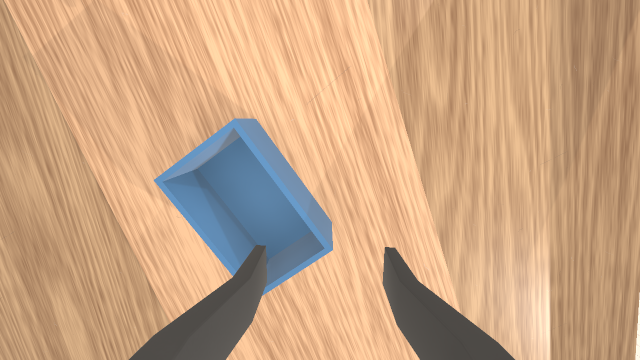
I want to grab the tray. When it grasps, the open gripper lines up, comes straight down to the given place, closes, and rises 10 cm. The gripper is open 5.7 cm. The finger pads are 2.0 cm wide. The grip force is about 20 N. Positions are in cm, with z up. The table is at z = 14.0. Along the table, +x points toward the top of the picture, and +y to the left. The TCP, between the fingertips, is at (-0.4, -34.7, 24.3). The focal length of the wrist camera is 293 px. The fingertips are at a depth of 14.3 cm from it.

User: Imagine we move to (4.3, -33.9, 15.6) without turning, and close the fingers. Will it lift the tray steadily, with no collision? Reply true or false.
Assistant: false
